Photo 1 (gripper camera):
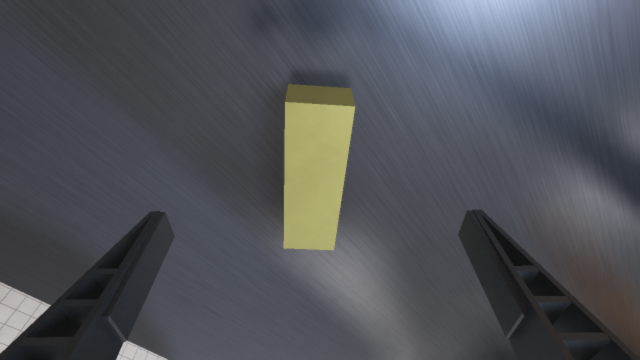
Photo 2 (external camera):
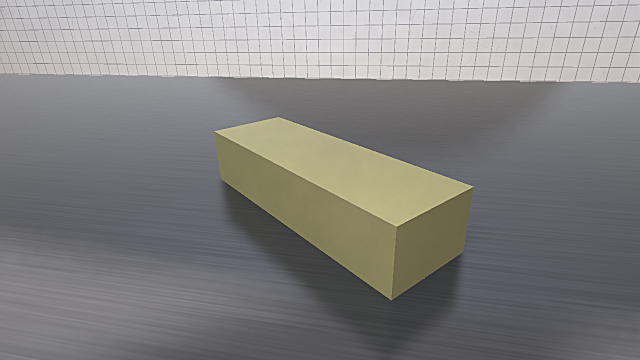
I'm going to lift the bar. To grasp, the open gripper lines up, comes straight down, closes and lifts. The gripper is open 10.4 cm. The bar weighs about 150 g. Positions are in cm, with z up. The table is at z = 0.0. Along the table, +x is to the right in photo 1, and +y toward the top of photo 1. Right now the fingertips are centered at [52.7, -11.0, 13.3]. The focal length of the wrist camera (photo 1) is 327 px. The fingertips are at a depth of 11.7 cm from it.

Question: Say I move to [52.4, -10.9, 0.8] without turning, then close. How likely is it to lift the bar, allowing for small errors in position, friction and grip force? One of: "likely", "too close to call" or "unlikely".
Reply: too close to call
